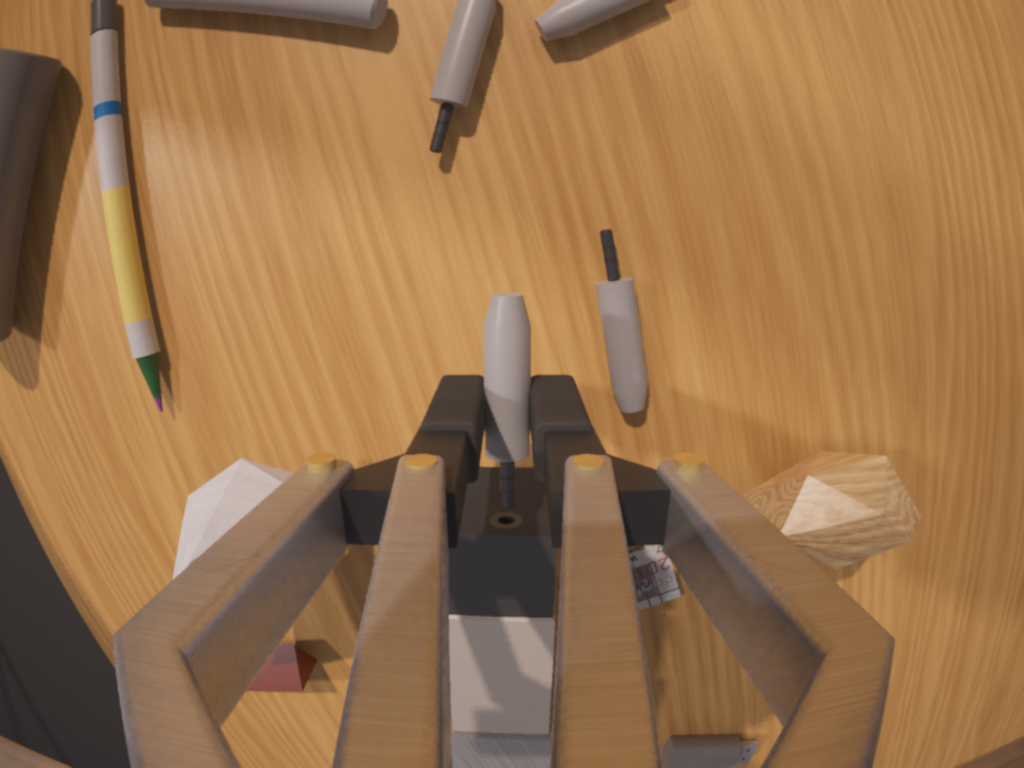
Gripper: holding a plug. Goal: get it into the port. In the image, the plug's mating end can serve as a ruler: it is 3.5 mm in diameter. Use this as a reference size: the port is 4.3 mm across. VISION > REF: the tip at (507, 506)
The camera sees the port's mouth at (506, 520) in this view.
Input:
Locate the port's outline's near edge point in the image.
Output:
(506, 524)
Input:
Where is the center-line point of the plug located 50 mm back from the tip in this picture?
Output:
(507, 297)
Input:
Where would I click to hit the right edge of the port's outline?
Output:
(514, 520)
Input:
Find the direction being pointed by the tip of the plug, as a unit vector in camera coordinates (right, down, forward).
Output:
[0.00, 0.96, 0.27]
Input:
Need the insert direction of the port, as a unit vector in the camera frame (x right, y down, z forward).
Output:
[0.00, 0.96, 0.27]
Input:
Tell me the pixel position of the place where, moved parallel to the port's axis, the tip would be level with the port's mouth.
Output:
(507, 523)
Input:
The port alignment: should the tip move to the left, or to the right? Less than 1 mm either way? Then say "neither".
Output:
neither
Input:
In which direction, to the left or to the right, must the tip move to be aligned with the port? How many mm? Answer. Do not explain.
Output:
left, 0.4 mm
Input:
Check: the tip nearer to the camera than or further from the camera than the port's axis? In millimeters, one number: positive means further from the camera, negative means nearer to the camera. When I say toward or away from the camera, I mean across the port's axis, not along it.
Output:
-1.8
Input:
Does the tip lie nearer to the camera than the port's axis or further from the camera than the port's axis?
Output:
nearer
